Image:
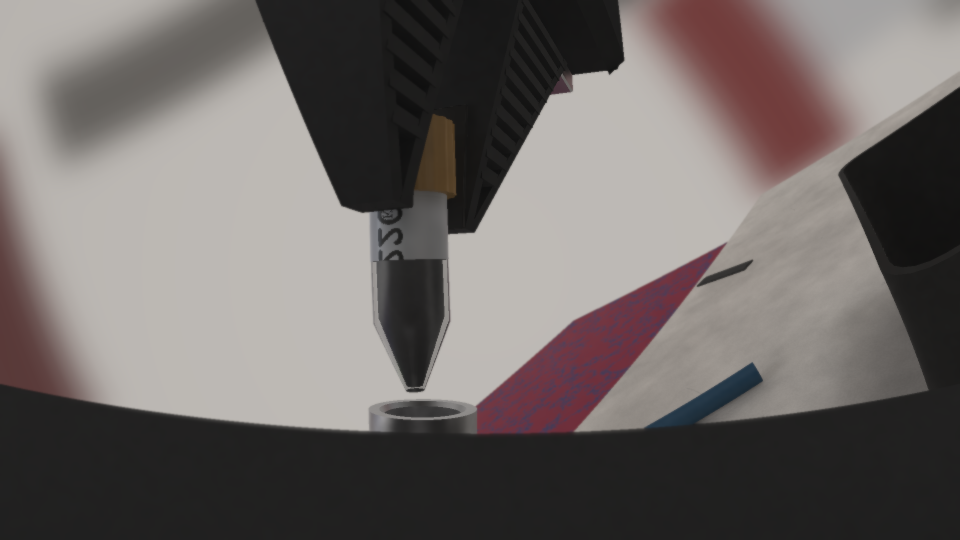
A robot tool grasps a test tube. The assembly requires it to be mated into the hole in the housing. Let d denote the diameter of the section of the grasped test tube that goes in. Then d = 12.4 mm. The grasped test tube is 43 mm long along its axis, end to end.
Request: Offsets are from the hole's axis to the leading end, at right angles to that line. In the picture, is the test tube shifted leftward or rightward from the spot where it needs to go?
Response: It's shifted leftward.

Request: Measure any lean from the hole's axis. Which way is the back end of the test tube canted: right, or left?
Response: It's canted left.

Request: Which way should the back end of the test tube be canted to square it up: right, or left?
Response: It should be canted right.

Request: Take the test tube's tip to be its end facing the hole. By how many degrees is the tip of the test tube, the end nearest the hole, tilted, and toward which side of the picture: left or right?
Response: 2° to the right

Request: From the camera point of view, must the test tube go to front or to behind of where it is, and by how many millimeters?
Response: To behind, 10 mm

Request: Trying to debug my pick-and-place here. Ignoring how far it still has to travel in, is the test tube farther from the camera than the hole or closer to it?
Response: Closer

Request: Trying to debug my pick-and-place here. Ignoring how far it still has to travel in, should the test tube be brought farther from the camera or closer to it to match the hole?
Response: Farther

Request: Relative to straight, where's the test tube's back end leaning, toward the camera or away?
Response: It's leaning toward the camera.
